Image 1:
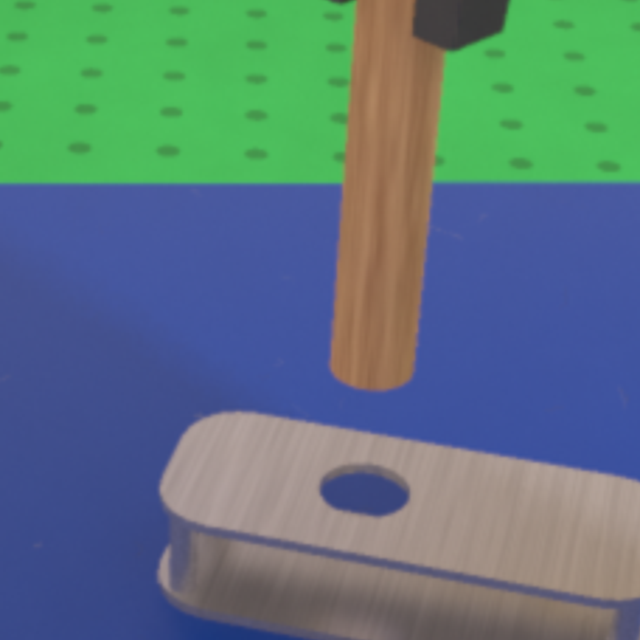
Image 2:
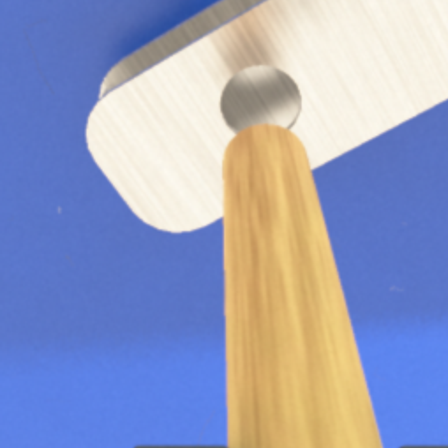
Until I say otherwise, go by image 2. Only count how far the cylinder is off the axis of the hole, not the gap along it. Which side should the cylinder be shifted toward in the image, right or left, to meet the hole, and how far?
Right, 0.8 mm
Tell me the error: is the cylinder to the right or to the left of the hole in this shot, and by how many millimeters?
To the left, 0.8 millimeters
